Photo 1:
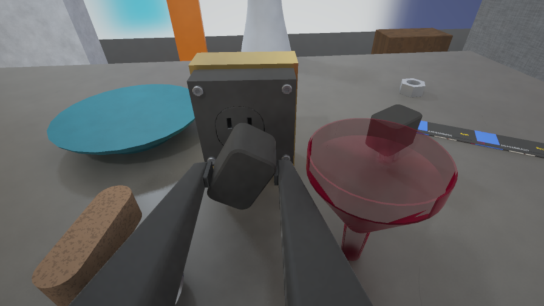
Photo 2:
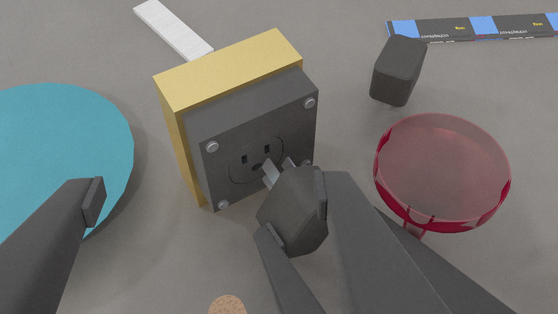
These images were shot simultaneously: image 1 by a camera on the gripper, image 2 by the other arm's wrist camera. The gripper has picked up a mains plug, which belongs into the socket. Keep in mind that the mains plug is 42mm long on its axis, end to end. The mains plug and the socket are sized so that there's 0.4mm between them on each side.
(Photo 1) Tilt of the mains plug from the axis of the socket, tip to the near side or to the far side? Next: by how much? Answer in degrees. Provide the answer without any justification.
far side, 1°
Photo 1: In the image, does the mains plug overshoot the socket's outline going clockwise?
Yes.
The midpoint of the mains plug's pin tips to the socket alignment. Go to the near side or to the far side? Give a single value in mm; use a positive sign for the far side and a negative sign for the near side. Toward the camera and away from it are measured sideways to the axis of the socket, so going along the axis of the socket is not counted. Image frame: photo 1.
-1
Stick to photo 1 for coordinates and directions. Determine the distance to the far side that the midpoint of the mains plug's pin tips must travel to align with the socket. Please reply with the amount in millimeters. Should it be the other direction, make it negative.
-1
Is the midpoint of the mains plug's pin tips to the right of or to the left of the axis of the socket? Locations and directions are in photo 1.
right
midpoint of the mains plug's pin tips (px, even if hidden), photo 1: [246, 137]
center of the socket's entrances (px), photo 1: [240, 130]
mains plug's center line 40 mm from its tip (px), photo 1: [240, 180]
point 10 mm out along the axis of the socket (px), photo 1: [239, 138]
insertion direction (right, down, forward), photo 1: [-0.04, -0.60, 0.80]
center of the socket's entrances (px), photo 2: [256, 160]
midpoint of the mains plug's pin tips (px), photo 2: [270, 168]
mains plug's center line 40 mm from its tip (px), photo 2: [312, 230]
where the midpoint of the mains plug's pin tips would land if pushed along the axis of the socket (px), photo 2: [263, 158]
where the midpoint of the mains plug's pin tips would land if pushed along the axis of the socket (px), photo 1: [247, 131]
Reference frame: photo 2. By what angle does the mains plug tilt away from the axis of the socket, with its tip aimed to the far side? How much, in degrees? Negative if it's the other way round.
1
